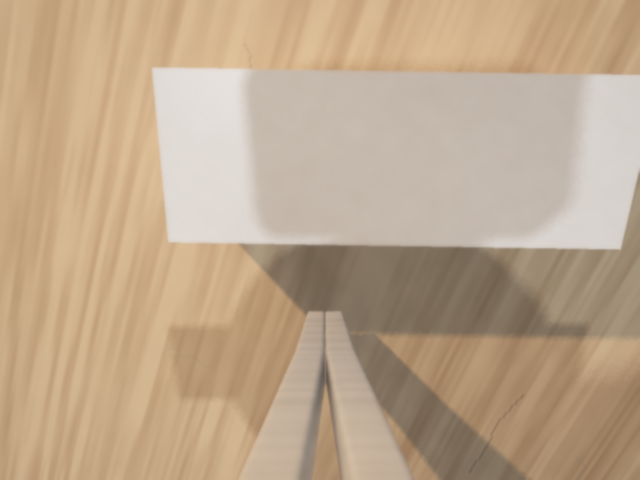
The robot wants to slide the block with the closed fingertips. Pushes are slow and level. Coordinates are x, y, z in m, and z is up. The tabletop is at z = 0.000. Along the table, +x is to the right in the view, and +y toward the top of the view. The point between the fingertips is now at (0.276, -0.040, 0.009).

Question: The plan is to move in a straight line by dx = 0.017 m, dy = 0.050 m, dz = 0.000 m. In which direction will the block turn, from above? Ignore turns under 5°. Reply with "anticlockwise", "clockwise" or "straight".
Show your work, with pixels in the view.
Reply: The push goes from (325, 327) to (403, 120).
In the view, it goes mostly up.
The center of mass is at (389, 153).
The push's line passes through the center of mass.
Pushing up, through the center of mass, slides it with almost no turn.
Answer: straight

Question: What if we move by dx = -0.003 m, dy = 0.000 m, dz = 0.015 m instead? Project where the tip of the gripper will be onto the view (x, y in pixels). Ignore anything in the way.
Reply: (313, 363)

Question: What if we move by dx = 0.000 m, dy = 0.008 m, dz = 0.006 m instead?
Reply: (325, 309)

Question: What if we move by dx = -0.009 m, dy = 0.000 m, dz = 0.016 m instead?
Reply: (283, 364)
